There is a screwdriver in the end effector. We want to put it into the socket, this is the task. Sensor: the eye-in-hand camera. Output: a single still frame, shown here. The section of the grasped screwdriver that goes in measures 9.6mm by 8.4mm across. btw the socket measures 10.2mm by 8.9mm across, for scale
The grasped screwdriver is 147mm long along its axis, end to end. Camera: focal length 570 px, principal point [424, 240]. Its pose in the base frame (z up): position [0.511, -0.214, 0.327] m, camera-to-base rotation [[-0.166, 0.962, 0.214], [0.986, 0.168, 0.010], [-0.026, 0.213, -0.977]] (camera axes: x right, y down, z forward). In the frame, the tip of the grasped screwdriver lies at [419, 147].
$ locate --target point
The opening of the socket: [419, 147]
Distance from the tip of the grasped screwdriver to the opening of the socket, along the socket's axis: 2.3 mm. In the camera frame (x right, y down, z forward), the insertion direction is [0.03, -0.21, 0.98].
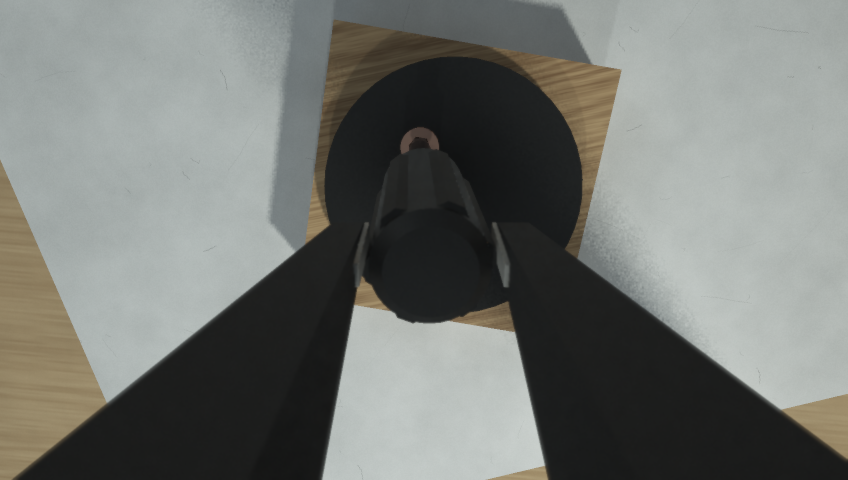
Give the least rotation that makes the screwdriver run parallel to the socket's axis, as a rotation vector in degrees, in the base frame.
[4, -6, 0]
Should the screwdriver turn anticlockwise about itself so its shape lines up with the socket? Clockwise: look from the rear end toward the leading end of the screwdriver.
No
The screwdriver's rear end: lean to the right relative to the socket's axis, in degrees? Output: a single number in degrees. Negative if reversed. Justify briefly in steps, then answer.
Leading end at [419, 147]
50 mm back along its center line: [421, 171]
If it were straight, that would be at [415, 154]
The difference has a component of 6.7 px to the right
At about 2.74 px/mm, that's 6.7 / 2.74 = 2.4 mm
Its rear end leans asin(2.4 / 50) = 3° that way, so its leading end points to the left
Answer: 3
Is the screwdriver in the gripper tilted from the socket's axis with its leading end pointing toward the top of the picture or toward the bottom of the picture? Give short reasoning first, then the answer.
Leading end at [419, 147]
50 mm back along its center line: [421, 171]
If it were straight, that would be at [415, 154]
The difference has a component of 16.6 px toward the bottom of the picture
At about 2.76 px/mm, that's 16.6 / 2.76 = 6.0 mm
Its rear end leans asin(6.0 / 50) = 7° that way, so its leading end points toward the top of the picture
Answer: Up
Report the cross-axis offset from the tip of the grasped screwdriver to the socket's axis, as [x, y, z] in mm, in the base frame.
[0.2, 0.0, 0.0]
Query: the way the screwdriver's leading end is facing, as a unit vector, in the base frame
[-0.11, -0.07, -0.99]
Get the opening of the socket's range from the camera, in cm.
26.1 cm
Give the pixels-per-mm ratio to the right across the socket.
2.2
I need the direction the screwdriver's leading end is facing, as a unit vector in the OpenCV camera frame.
[-0.02, -0.33, 0.94]
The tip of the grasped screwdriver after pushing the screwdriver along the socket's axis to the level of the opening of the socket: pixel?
[419, 147]
